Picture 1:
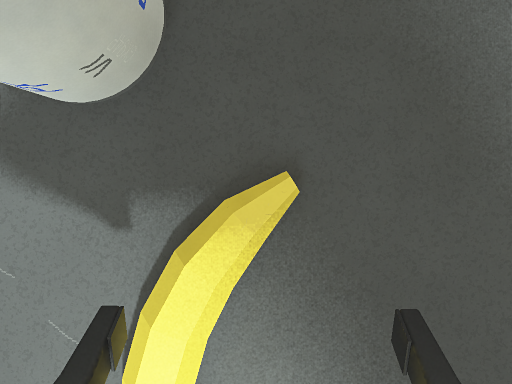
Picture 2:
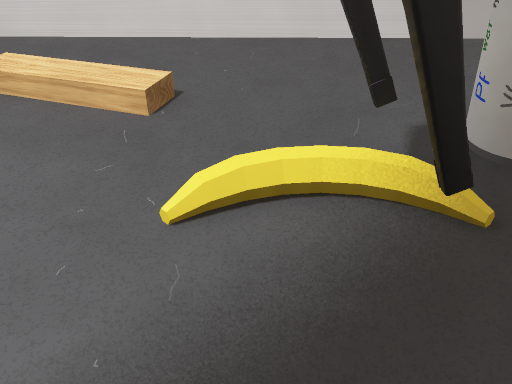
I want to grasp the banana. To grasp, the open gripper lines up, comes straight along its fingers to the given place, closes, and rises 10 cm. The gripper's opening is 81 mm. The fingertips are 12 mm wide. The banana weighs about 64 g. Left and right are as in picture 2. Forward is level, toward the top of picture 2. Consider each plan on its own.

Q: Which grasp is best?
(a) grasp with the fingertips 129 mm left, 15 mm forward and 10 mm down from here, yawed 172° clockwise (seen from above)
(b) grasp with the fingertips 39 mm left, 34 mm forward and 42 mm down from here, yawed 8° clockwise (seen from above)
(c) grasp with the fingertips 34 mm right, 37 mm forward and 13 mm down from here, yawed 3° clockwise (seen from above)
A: (b)

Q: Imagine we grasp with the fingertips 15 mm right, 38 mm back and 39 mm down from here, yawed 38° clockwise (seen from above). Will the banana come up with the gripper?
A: No.

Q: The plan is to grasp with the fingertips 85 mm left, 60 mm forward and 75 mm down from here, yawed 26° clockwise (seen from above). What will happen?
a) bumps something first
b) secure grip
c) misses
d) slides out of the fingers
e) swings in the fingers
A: a

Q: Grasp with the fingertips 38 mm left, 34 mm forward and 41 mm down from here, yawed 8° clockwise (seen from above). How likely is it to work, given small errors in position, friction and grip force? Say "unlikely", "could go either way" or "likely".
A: likely
